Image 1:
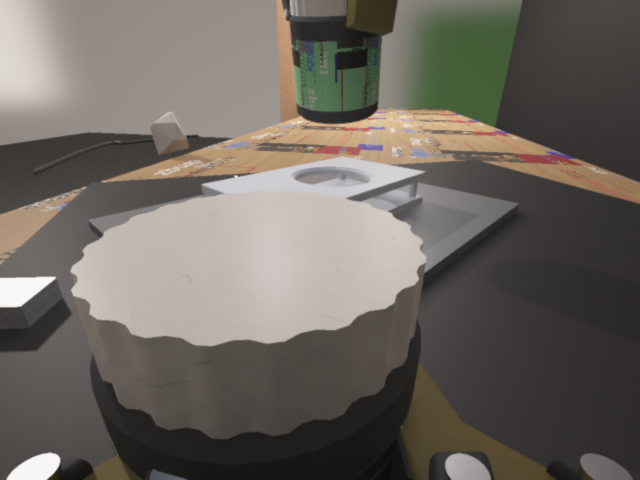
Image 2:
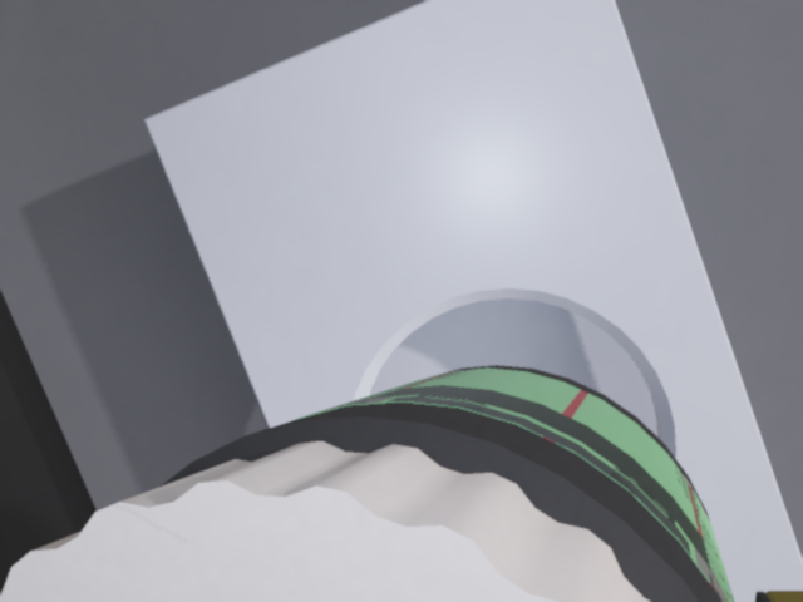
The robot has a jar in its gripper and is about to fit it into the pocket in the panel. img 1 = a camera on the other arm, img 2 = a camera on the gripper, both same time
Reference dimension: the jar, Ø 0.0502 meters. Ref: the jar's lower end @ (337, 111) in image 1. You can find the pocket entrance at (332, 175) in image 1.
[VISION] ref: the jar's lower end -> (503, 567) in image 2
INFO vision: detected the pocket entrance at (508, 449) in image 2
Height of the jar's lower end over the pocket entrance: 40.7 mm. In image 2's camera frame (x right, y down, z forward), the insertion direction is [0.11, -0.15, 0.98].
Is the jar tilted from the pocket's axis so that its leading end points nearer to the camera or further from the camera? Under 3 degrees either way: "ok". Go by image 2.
further

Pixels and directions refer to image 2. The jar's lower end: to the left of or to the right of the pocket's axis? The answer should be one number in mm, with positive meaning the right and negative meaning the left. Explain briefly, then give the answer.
Leading end at (503, 567), pocket at (508, 449)
Gap along the axis ≈ 40.7 mm
Pushed straight in, it lands at (500, 455)
Its miss has a component of 8.1 px to the left
Scale that way ≈ 5.84 px/mm
Offset = 8.1 / 5.84 = 1.4 mm
Final answer: -1.4

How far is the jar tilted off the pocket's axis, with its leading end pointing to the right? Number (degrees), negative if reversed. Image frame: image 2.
10
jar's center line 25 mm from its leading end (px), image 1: (336, 67)
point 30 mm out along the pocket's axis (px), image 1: (334, 129)
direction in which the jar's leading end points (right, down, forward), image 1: [0.05, 0.79, 0.61]
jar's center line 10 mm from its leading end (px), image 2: (488, 595)
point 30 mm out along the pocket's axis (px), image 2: (512, 523)
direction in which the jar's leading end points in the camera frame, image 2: [0.29, 0.01, 0.96]
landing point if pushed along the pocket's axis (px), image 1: (335, 175)
